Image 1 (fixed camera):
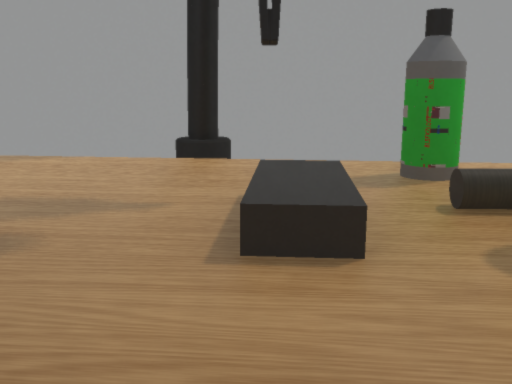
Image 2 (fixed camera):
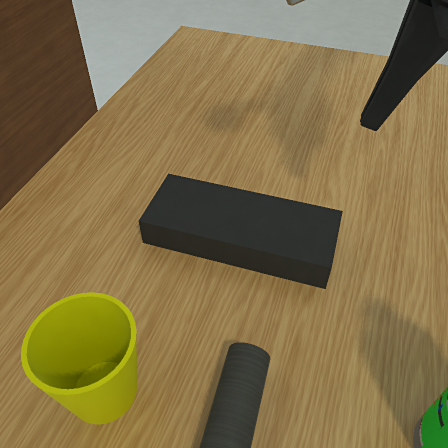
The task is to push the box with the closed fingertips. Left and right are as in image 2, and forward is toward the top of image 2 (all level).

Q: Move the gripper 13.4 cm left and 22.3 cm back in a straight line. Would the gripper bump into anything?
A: No
